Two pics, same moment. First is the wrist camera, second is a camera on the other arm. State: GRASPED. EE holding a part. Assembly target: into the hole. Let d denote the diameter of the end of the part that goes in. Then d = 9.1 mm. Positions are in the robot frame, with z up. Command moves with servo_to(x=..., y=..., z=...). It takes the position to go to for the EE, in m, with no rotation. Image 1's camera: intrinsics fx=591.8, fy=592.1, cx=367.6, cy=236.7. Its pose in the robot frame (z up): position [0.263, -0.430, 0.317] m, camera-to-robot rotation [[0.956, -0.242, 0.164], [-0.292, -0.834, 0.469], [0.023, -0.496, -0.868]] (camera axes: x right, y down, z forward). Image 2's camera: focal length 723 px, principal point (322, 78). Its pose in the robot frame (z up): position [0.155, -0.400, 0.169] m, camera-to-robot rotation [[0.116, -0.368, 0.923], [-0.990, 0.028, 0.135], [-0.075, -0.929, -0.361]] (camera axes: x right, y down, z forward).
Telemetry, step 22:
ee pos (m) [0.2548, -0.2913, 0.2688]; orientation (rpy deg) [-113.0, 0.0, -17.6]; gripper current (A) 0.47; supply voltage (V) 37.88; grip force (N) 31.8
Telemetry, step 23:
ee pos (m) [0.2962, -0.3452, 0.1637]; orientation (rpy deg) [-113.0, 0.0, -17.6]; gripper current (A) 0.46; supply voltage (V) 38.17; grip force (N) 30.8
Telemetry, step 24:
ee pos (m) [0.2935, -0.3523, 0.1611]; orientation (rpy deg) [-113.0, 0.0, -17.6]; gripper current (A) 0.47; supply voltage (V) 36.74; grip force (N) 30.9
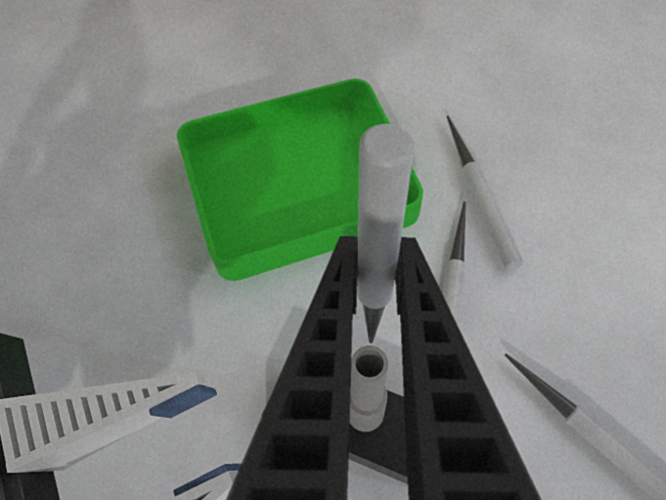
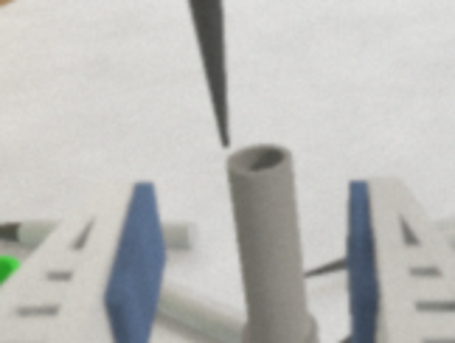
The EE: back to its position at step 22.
servo_to(x=0.2548, y=-0.2913, z=0.2688)
